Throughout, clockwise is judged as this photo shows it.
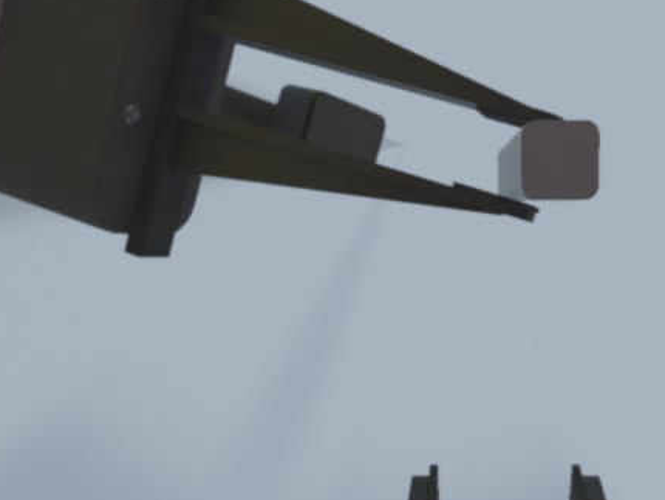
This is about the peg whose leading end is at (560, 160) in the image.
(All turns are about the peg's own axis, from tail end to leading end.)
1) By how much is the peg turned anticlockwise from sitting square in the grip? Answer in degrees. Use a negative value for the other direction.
+18
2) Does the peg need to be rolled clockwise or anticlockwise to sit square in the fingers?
Clockwise
